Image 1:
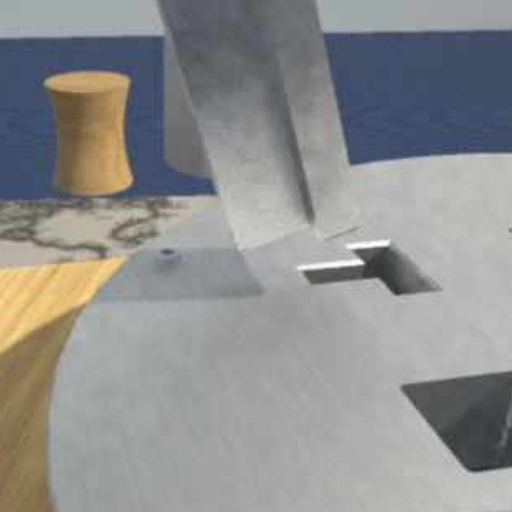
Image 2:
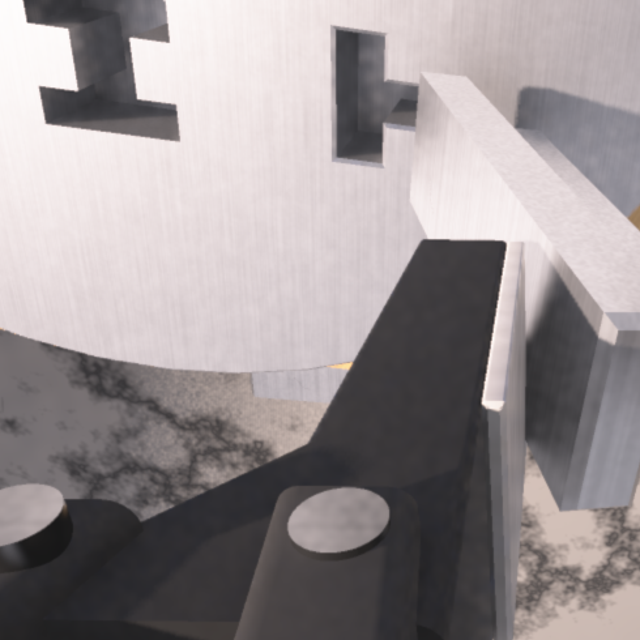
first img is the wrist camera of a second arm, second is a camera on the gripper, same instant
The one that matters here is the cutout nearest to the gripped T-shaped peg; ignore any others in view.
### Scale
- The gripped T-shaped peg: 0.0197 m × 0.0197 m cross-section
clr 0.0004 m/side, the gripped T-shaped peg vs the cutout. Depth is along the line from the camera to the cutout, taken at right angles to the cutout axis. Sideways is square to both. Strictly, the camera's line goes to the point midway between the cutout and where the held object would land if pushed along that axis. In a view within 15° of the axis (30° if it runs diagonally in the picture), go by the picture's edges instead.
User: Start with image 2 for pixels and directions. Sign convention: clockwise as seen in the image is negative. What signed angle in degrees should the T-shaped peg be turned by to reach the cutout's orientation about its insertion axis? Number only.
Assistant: 2
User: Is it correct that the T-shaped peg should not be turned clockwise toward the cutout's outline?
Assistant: Yes
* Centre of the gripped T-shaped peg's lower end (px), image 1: (288, 228)
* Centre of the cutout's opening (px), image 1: (359, 269)
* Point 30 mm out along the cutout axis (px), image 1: (384, 100)
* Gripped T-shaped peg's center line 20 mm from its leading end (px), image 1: (260, 121)
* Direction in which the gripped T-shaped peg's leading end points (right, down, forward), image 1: [0.32, 0.75, 0.58]
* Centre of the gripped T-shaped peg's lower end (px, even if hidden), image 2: (475, 141)
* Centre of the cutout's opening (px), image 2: (398, 105)
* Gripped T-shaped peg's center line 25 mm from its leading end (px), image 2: (519, 197)
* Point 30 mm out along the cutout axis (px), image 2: (359, 158)
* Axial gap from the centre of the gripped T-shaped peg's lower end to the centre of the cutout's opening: 8.5 mm
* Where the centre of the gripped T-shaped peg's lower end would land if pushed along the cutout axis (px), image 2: (480, 127)
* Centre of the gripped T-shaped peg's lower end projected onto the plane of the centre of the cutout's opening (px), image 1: (284, 272)
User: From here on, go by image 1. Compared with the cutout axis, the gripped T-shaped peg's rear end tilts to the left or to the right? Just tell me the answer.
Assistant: Left
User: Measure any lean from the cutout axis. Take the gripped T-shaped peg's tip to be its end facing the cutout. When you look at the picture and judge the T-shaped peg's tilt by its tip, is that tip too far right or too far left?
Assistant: The tip is too far right.
